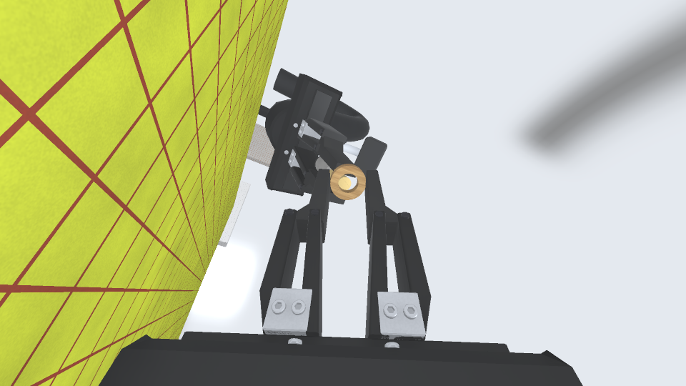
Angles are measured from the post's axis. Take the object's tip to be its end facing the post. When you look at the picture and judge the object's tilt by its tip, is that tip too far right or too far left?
The tip is too far right.
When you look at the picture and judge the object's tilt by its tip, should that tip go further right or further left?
The tip should go further left.
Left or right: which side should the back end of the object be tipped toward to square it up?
Right
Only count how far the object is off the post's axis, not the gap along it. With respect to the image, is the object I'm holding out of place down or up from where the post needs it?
up
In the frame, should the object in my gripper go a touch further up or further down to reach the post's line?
down
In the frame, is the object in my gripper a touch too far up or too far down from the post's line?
up
